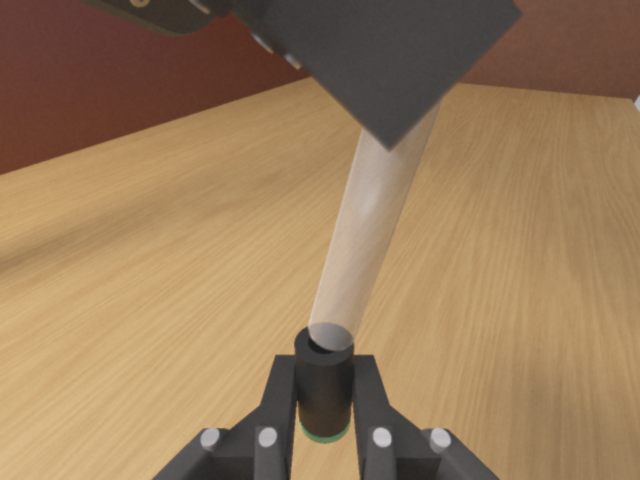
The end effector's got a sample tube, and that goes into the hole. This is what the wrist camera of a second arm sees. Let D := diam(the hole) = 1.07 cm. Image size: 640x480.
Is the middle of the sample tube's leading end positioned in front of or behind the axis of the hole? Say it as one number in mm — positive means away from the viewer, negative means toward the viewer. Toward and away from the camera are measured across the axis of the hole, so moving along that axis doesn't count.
-28

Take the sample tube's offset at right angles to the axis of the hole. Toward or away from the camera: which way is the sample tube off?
Toward the camera

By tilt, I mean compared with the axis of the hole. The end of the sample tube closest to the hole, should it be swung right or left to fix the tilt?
It should be swung right.

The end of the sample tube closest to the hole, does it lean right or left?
It leans left.

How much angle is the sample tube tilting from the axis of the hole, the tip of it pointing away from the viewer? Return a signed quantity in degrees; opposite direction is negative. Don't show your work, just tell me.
0.8

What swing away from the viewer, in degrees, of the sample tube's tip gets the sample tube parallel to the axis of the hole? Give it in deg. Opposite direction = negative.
-0.8
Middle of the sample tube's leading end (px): (330, 333)
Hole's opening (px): (324, 341)
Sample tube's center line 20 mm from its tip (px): (359, 245)
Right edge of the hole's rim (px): (340, 342)
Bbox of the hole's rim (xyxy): [307, 330, 340, 354]
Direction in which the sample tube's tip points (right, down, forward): [-0.23, 0.89, 0.40]
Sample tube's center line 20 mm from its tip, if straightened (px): (331, 241)
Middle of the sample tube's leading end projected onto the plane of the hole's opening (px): (330, 425)
